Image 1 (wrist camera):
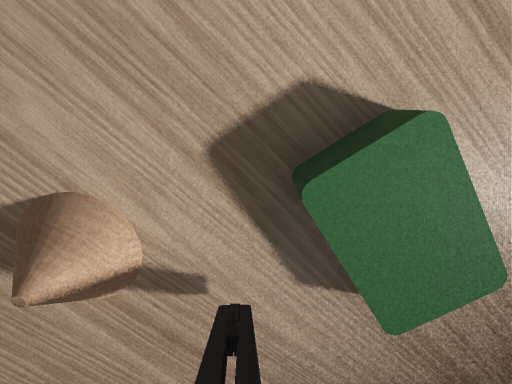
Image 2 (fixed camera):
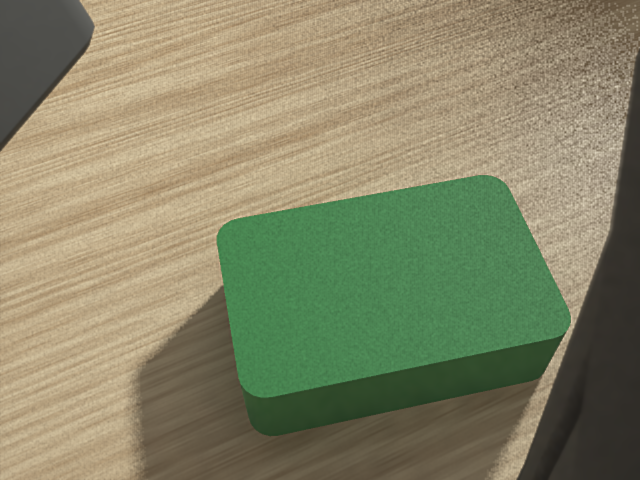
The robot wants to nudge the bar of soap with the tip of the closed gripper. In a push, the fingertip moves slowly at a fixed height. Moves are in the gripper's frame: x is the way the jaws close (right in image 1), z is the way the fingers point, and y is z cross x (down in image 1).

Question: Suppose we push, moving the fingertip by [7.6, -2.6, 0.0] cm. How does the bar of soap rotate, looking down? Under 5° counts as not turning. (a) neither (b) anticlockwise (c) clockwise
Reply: b

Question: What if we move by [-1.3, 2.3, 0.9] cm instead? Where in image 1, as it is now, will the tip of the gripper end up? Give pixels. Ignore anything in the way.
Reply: [213, 334]

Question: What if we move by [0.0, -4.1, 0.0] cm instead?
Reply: [231, 236]
